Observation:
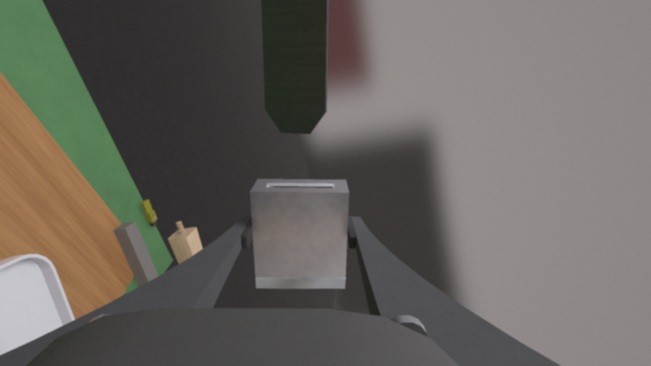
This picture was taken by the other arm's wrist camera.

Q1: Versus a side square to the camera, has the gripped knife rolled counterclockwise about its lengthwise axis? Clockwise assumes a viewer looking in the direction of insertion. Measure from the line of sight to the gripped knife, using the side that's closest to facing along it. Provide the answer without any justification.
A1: No
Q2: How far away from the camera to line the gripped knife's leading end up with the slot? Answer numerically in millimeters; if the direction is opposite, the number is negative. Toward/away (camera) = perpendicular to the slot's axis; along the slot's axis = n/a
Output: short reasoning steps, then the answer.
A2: Tip at (295, 133), slot at (300, 185)
Gap along the axis ≈ 19.5 mm
Pushed straight in, it lands at (296, 184)
Its miss has a component of 0.8 px away from the camera
Scale that way ≈ 0.87 px/mm
Offset = 0.8 / 0.87 = 0.9 mm
Final answer: -0.9
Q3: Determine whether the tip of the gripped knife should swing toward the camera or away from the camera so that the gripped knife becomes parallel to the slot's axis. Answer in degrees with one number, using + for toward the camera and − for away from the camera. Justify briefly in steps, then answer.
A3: If it were straight, the gripped knife would be seen about 80° from end-on
It's seen about 83° from end-on
Its rear end leans 83 - 80 = 3° away from the camera, so its tip points toward the camera
Final answer: -3
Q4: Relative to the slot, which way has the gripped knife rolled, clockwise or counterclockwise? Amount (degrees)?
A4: Clockwise, 16°
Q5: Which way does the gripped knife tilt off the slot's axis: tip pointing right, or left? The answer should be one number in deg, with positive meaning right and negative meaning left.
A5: 0
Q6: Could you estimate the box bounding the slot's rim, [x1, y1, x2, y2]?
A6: [268, 183, 332, 187]
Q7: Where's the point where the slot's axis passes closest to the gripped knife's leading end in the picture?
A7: (300, 133)
